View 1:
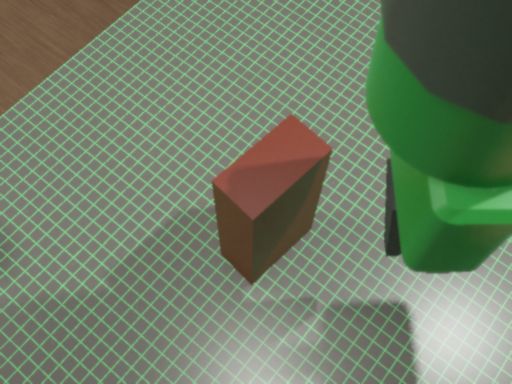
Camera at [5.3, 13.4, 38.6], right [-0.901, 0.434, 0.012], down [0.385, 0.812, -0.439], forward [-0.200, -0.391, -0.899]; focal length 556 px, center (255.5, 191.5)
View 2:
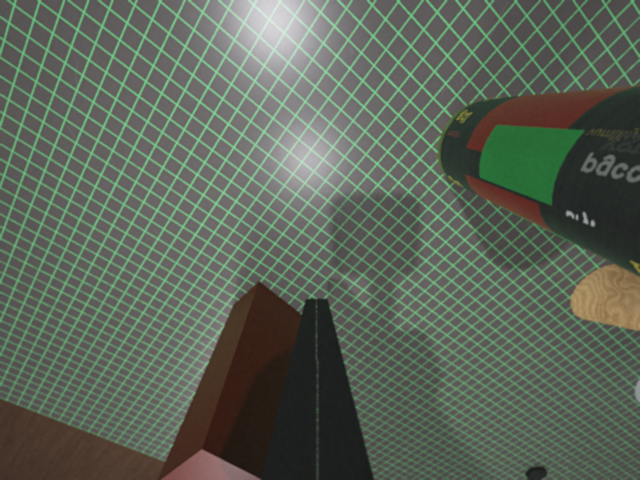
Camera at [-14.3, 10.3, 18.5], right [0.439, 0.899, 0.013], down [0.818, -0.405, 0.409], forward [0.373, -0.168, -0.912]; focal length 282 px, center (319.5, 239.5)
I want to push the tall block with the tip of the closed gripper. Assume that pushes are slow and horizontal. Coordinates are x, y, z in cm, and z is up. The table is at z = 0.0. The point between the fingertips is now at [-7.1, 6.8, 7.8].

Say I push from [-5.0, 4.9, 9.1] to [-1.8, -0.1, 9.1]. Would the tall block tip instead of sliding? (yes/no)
yes
